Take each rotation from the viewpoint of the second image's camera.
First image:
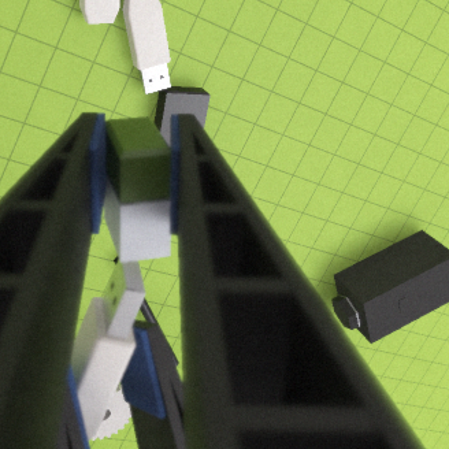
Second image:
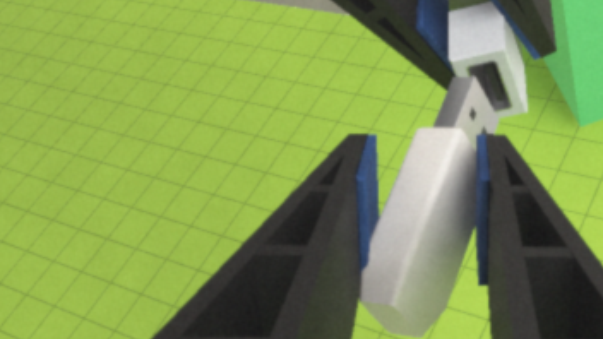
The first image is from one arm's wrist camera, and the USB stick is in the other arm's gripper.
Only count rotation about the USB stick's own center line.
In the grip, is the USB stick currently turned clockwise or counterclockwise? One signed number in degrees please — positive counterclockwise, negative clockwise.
24
